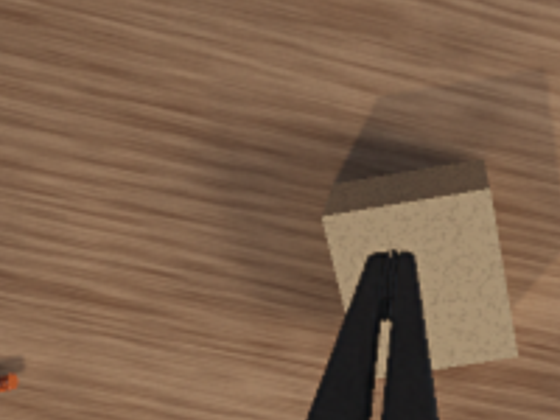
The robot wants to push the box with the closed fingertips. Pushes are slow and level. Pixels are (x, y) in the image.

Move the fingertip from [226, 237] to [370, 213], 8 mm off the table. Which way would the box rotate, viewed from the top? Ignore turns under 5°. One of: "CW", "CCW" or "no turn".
CW

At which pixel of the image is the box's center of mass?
[423, 268]

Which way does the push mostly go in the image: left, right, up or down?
right
